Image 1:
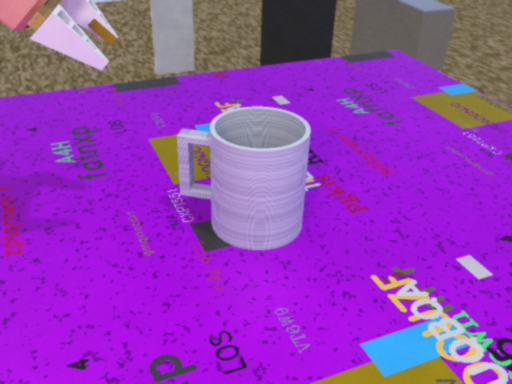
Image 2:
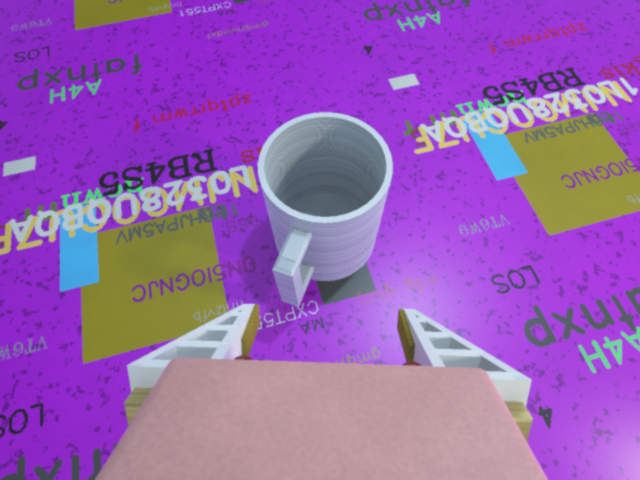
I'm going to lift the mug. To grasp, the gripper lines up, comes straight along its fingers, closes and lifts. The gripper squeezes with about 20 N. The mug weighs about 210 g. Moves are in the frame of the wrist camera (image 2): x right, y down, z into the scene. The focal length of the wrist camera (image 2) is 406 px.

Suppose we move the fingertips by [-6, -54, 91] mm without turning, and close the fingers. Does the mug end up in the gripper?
No
